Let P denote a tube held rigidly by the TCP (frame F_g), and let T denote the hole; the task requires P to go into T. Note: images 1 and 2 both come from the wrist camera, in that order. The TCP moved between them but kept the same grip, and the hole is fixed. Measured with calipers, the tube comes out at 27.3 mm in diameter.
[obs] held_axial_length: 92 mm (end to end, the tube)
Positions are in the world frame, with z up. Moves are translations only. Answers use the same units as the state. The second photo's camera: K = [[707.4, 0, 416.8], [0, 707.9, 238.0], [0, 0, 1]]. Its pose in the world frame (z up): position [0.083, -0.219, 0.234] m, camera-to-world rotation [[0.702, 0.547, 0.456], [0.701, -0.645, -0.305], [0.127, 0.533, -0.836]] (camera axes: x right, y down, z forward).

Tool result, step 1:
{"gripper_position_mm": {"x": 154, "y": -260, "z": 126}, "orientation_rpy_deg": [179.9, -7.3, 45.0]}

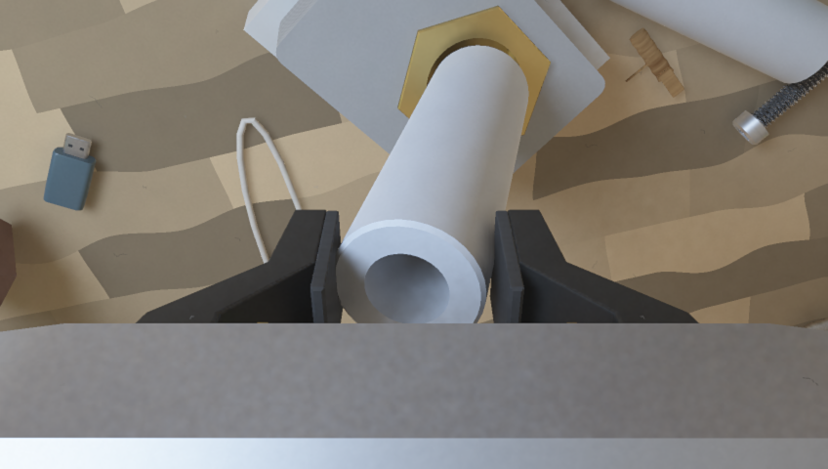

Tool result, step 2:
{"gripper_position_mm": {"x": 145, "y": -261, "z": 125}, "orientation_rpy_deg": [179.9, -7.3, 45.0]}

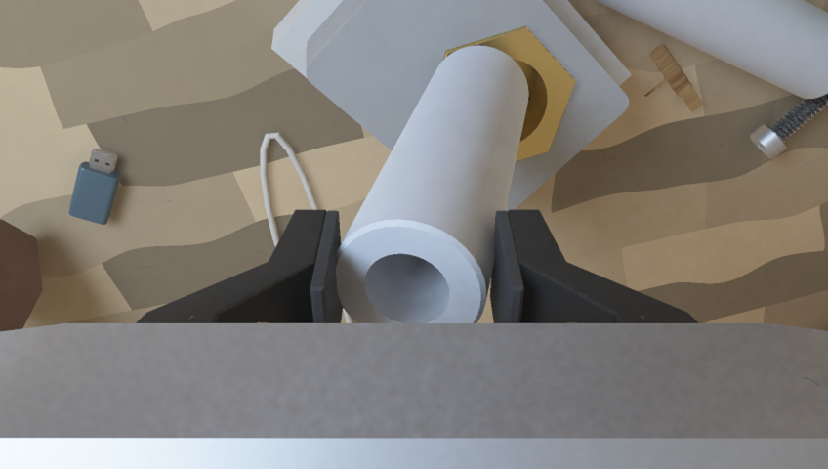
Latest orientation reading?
[179.9, -7.3, 45.0]

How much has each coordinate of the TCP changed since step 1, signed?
{"x": -9, "y": -1, "z": -1}

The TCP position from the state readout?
{"x": 145, "y": -261, "z": 125}
